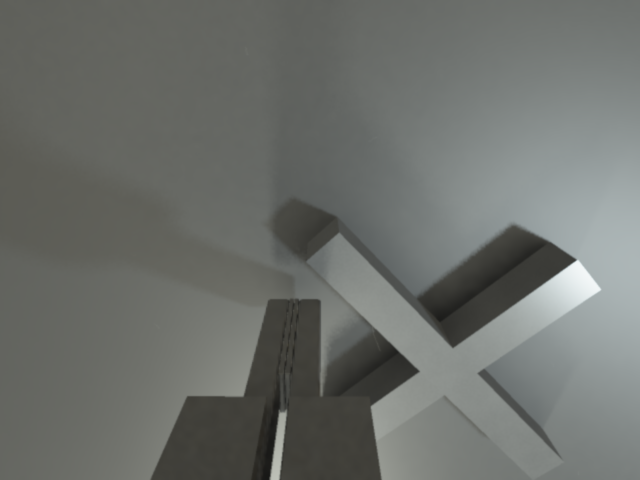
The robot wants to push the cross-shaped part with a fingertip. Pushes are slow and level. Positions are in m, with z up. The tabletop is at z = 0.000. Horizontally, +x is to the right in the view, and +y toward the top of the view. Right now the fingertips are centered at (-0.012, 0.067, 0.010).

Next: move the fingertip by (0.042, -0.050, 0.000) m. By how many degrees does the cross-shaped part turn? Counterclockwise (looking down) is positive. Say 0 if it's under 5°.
26

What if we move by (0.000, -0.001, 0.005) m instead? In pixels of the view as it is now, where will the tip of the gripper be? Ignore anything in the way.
(294, 323)
